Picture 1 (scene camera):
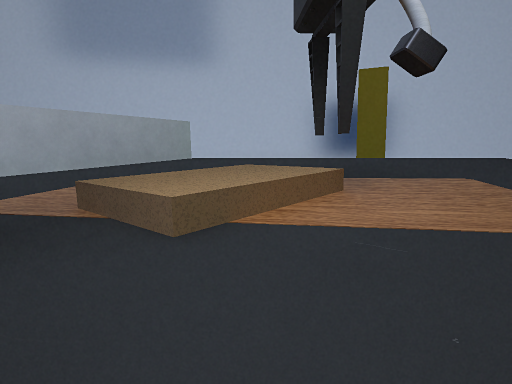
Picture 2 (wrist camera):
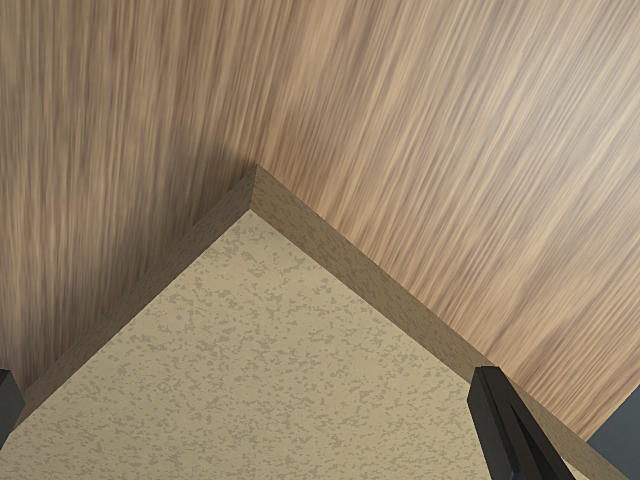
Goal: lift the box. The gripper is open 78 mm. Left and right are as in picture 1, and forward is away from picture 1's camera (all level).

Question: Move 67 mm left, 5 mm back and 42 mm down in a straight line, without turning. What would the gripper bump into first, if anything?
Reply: The box
